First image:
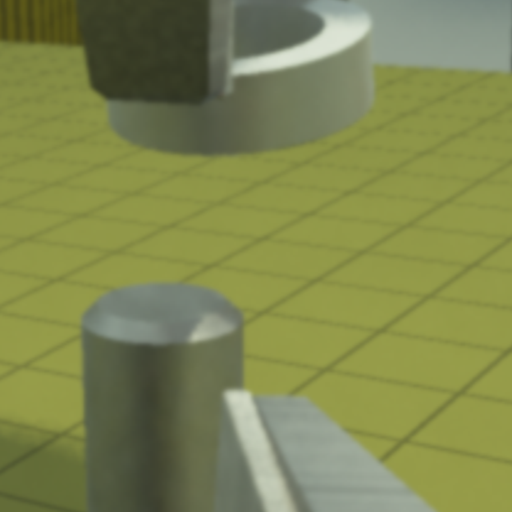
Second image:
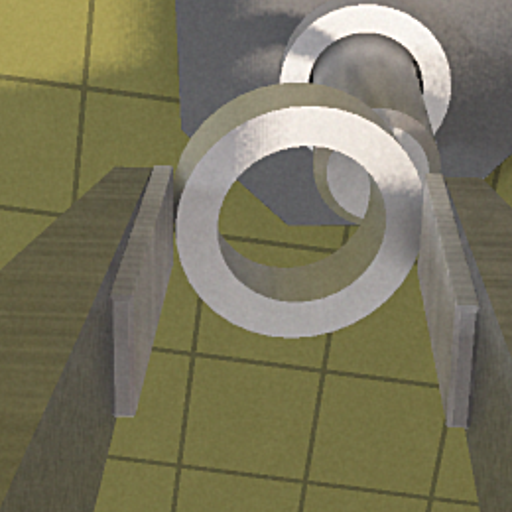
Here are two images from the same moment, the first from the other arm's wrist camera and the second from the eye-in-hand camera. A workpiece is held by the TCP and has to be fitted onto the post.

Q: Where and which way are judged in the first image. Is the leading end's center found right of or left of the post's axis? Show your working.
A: Leading end at (239, 108), post at (161, 301)
Gap along the axis ≈ 20.7 mm
Pushed straight on, it lands at (240, 276)
Its miss has a component of 78.5 px right
Scale that way ≈ 8.57 px/mm
Offset = 78.5 / 8.57 = 9.2 mm
Answer: right
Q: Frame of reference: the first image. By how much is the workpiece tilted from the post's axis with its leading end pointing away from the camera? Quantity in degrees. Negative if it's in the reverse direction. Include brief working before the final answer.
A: If it were straight, the workpiece would be seen about 79° from end-on
It's seen about 70° from end-on
Its back end leans 79 - 70 = 9° towards the camera, so its leading end points away from the camera
Answer: 9
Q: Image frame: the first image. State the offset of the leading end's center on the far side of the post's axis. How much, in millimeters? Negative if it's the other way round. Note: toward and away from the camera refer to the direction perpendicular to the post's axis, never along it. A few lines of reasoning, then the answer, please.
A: The first image: leading end at (239, 108), post at (161, 301)
The second image: leading end at (290, 194), post at (377, 173)
Let g be the gap along the axis, d the offset away from the first image's camera, and s the offset to the right in the first image
s ≈ 9.2 mm
In the first image it looks 22.6 mm out along the axis: 0.95 g + 0.3 d - 0.01 s = 22.6
In the second image it looks -11.4 mm across the axis (right is positive): -0.98 d - 0.21 s = -11.4
Solving: g = 20.8 mm, d = 9.7 mm
Answer: 9.7
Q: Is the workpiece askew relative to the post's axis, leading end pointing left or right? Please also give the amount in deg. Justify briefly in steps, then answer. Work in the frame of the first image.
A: Leading end at (239, 108)
10 mm back along its center line: (233, 26)
If it were straight, that would be at (239, 23)
The difference has a component of 6.6 px left
At about 8.84 px/mm, that's 6.6 / 8.84 = 0.7 mm
Its back end leans asin(0.7 / 10) = 4° that way, so its leading end points right
Answer: 4 deg right
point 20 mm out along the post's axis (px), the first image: (158, 132)
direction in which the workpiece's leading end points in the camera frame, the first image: [0.14, 0.90, 0.41]
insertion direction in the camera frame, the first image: [0.05, 0.96, 0.28]
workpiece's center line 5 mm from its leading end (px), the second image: (296, 210)
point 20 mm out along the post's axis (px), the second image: (385, 230)
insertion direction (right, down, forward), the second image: [0.02, -0.30, 0.95]
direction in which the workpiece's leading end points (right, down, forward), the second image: [-0.15, -0.31, 0.94]
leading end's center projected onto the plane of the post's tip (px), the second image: (293, 139)
